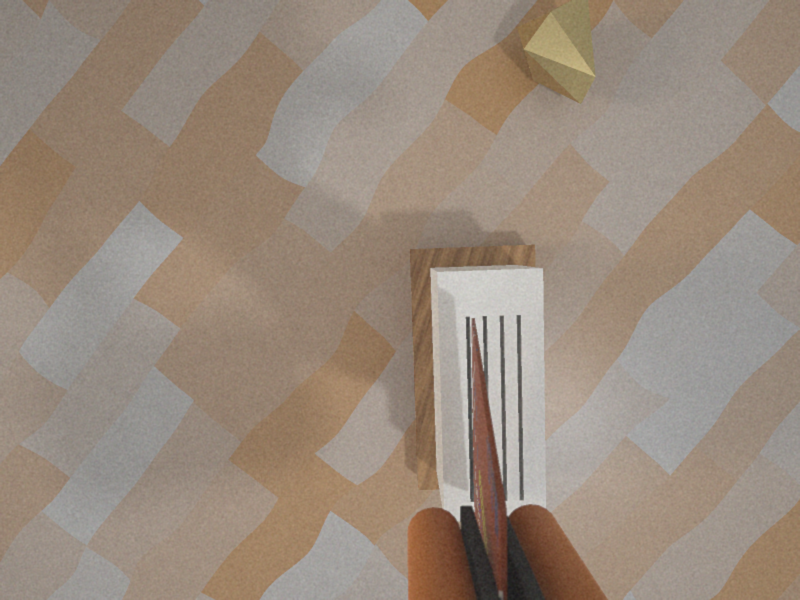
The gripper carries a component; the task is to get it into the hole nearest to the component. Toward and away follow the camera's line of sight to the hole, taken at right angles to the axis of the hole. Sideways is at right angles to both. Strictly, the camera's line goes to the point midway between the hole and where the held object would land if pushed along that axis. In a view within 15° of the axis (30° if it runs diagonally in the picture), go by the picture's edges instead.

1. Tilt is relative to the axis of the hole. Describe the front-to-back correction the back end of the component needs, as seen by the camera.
Leaning toward the camera
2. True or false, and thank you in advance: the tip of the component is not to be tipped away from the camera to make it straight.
False
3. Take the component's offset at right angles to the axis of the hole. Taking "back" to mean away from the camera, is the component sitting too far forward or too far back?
too far forward
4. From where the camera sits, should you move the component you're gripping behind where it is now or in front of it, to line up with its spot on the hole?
Behind
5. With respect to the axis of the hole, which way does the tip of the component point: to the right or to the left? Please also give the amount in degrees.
7 degrees right
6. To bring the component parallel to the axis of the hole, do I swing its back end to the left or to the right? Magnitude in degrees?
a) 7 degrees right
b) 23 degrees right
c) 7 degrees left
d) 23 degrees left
a
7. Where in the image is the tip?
[474, 414]
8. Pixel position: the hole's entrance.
[470, 410]
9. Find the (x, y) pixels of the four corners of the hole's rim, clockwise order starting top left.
[465, 320], [470, 320], [474, 498], [470, 498]
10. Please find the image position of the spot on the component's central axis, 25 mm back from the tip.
[478, 460]
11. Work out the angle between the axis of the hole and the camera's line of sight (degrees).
18
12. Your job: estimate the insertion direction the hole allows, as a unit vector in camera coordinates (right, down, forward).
[0.00, -0.09, 1.00]
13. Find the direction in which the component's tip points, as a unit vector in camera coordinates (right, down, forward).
[0.09, -0.21, 0.97]
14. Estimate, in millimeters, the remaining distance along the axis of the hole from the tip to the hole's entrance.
8.7 mm
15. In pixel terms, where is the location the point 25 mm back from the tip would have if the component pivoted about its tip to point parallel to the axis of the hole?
[488, 447]
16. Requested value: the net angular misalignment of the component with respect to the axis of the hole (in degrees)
9
